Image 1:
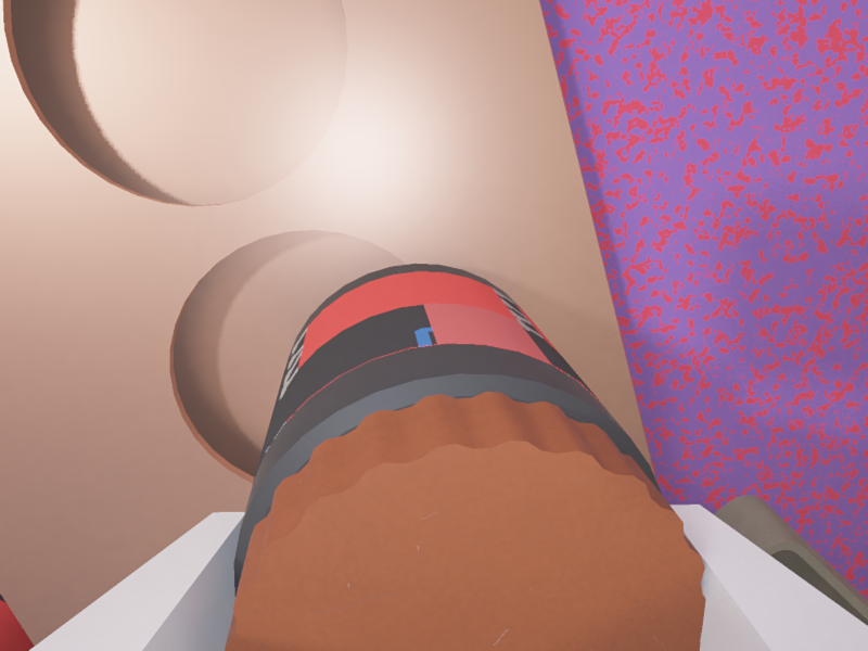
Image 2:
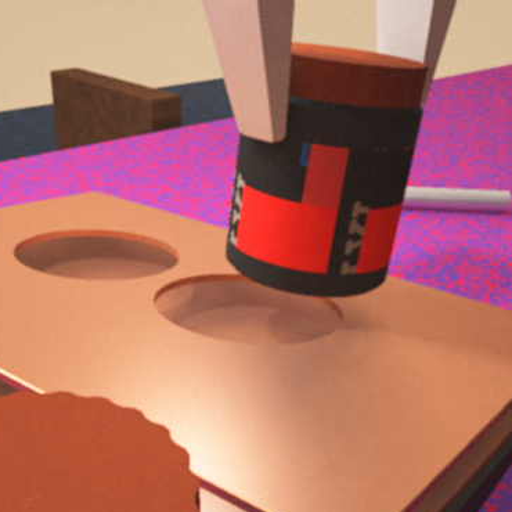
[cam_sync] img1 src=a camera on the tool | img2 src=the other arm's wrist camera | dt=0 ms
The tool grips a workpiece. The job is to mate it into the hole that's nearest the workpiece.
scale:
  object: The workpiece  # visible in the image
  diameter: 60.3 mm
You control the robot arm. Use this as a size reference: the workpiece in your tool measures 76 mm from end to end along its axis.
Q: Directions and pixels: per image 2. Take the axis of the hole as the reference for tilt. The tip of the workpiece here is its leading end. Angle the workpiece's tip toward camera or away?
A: toward

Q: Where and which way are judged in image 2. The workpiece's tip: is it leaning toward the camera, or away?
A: away

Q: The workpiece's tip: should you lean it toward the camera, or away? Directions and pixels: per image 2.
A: toward

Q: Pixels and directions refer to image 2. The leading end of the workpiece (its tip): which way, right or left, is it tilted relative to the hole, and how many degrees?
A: Left, 2°

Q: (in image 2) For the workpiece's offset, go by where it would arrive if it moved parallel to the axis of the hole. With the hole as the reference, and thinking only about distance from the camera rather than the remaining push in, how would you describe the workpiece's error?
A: Further from the camera than the target

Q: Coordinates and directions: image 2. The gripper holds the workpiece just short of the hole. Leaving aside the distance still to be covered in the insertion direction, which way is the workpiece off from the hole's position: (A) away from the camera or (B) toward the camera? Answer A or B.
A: A

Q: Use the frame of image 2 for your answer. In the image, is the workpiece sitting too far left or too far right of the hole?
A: Right

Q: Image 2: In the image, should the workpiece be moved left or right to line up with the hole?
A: Left

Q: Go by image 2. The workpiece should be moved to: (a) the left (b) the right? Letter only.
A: a
